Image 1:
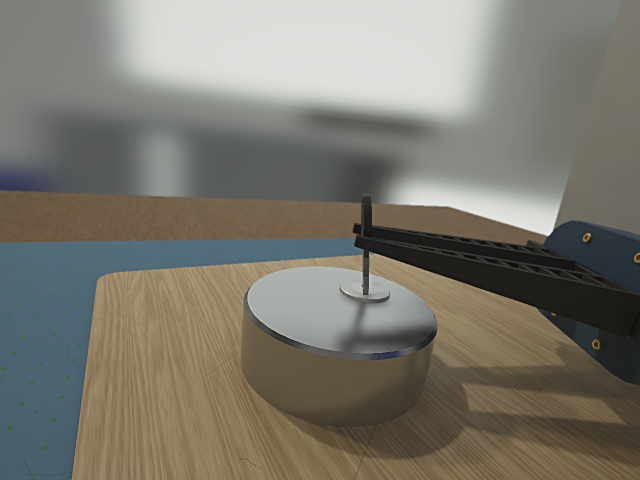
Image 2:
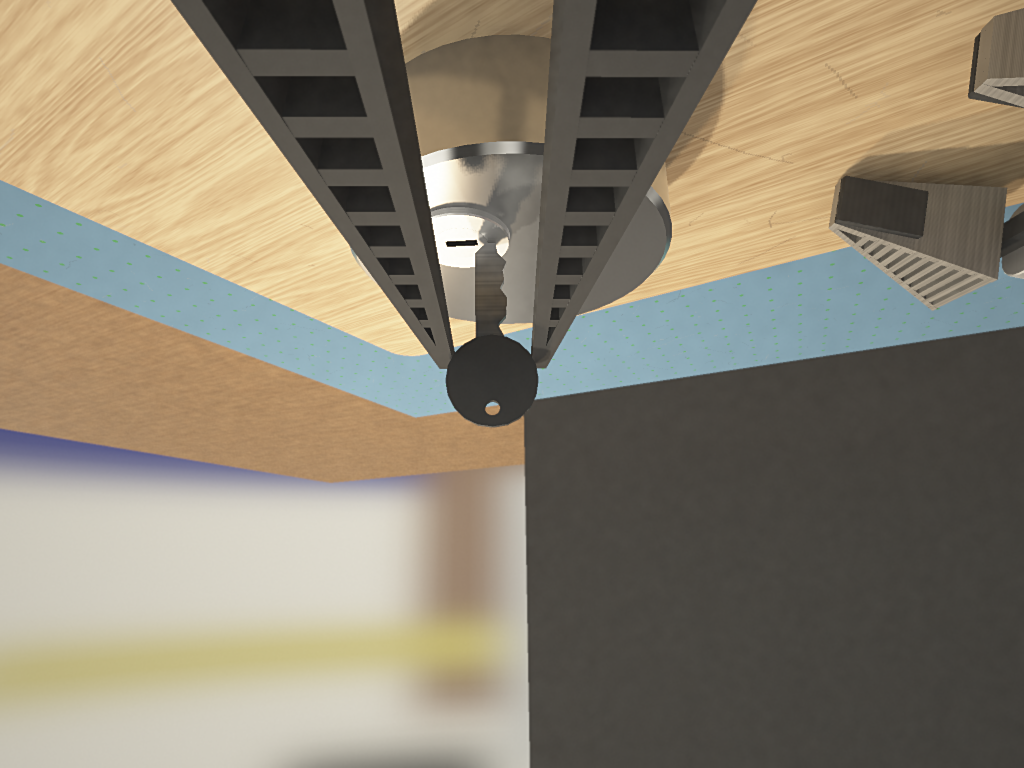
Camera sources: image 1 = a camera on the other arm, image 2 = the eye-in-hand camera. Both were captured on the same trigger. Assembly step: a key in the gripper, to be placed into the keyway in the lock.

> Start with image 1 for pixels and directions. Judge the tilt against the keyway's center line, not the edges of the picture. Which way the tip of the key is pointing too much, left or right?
It points too much to the right.
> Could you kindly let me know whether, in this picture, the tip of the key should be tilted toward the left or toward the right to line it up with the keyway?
The tip should be tilted toward the left.
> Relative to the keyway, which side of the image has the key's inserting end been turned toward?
Right
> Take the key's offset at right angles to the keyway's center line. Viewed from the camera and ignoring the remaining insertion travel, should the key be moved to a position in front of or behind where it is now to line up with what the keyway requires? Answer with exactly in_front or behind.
behind
